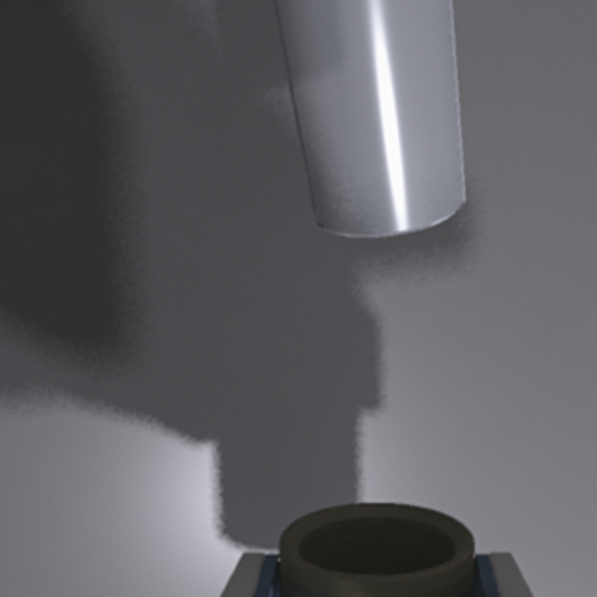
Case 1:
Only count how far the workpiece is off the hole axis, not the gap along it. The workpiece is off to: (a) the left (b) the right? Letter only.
b
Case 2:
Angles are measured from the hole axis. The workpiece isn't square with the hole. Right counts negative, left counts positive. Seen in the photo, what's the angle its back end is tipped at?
8°
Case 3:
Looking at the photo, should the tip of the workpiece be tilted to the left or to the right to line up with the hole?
To the left.
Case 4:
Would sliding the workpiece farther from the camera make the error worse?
Yes
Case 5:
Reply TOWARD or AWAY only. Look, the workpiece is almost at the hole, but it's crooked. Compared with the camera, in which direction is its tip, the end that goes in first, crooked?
AWAY
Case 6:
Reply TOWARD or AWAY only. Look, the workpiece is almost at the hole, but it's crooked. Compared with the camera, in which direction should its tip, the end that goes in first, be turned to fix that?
TOWARD
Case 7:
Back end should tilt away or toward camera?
away
